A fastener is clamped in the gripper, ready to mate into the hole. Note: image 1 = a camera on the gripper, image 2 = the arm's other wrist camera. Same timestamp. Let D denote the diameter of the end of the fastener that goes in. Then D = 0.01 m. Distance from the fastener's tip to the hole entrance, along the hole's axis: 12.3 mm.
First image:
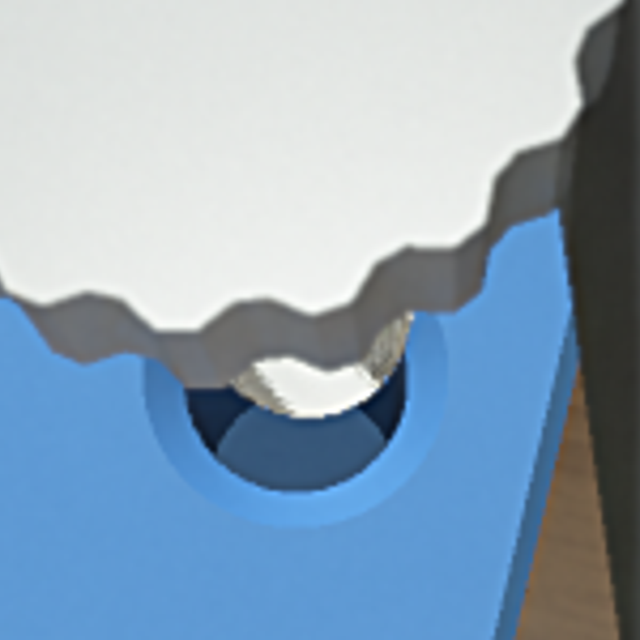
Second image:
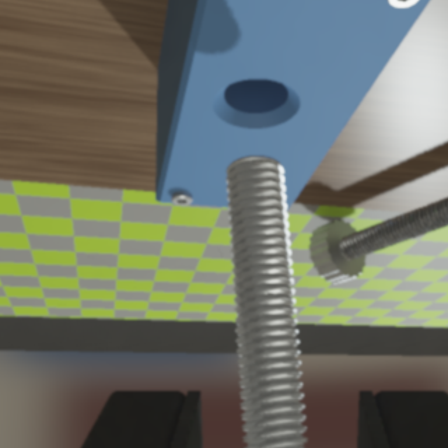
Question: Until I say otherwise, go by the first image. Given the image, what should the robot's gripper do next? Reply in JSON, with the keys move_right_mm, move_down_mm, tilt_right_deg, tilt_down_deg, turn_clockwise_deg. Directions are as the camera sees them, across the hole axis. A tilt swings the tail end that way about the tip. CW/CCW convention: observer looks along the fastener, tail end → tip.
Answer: {"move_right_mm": -0.8, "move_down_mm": 0.2, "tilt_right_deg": 2, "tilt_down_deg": -1, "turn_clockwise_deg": 0}
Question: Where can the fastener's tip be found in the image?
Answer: (307, 314)
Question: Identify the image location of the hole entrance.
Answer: (295, 371)
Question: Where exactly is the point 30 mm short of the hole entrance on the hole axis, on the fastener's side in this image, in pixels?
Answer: (284, 227)
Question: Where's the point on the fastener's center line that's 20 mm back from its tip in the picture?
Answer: (282, 218)
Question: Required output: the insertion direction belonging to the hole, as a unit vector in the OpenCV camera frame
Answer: [0.04, 0.37, 0.93]
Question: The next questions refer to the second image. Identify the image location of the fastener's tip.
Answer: (254, 168)
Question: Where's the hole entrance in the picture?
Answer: (256, 105)
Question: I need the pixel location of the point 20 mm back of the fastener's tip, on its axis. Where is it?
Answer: (262, 278)
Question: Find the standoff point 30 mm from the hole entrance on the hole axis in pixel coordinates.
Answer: (262, 265)
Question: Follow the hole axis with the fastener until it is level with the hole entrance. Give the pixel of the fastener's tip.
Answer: (252, 106)
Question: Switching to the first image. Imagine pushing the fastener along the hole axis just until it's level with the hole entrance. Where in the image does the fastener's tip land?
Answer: (310, 367)
